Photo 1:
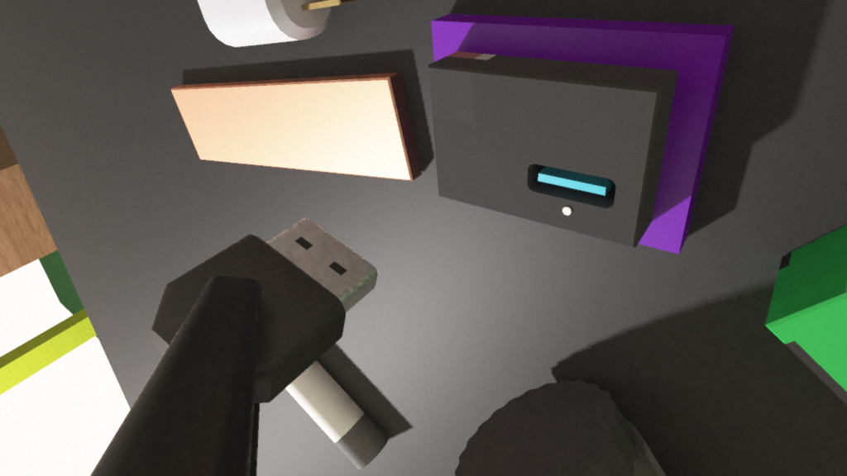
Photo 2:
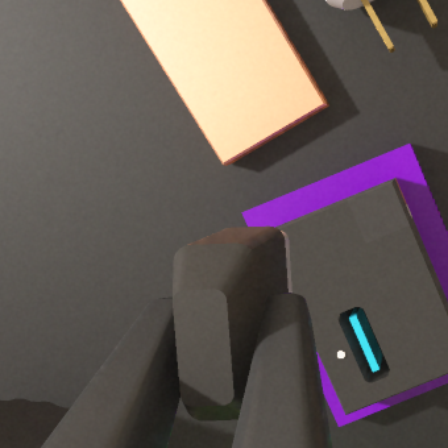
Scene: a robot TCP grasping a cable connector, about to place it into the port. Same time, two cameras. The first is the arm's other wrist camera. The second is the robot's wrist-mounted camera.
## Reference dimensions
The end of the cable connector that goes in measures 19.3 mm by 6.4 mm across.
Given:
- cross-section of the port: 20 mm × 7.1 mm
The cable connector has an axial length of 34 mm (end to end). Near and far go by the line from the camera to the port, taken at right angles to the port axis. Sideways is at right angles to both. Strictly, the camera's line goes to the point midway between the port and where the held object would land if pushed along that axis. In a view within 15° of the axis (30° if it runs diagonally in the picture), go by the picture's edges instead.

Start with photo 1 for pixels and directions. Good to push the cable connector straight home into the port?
Not yet. Turn the cable connector 20° counterclockwise, as seen from its tail end. Shift the cable connector 21 mm down in the image and 19 mm toward the camera. Then guide it straight in.
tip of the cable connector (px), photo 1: (339, 252)
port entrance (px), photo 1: (569, 185)
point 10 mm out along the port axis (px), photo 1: (550, 206)
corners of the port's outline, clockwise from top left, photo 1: (527, 162), (616, 180), (613, 210), (527, 190)
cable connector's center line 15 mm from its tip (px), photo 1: (280, 296)
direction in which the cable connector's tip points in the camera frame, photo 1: [0.58, -0.48, 0.66]
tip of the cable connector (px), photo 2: (274, 284)
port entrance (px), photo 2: (364, 345)
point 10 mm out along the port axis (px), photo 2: (359, 358)
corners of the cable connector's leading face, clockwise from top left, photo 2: (252, 232), (288, 230), (295, 336), (259, 337)
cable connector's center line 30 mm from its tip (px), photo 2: (215, 337)
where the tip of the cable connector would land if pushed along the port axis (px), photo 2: (318, 244)
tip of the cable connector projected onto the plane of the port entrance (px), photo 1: (460, 162)
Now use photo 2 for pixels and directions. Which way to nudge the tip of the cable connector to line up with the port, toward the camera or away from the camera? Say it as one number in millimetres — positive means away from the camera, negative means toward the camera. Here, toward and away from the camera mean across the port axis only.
17
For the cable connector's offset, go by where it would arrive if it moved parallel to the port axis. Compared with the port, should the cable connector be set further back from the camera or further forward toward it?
Further back
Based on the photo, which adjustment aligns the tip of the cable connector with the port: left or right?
right
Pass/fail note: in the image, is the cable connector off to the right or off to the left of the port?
Off to the left
